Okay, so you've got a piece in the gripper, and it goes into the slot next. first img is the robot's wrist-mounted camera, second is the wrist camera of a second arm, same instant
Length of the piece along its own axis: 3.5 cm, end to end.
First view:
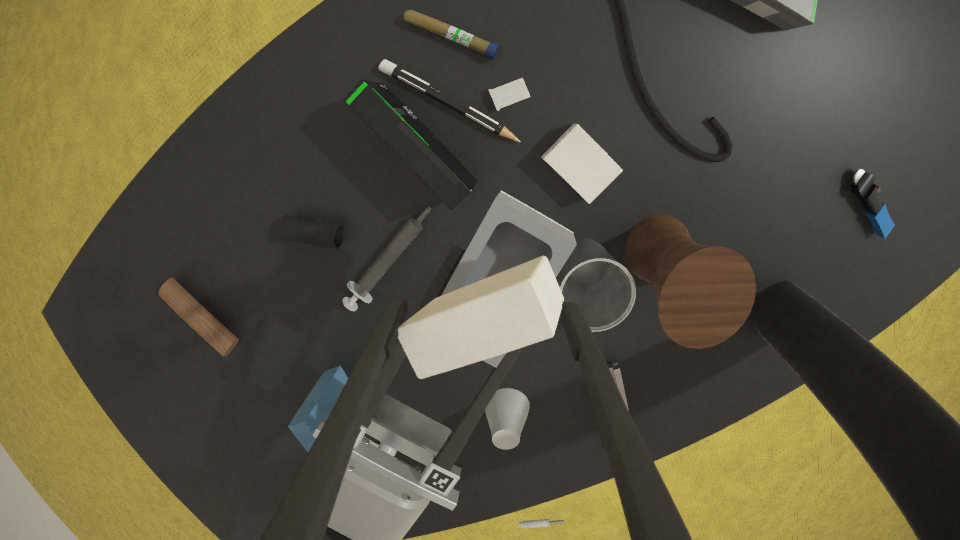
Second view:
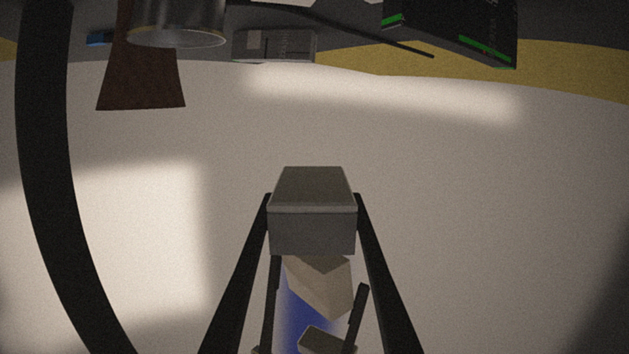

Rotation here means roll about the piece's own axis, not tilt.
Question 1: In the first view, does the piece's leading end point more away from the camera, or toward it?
away

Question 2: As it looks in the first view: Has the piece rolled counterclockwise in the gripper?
yes
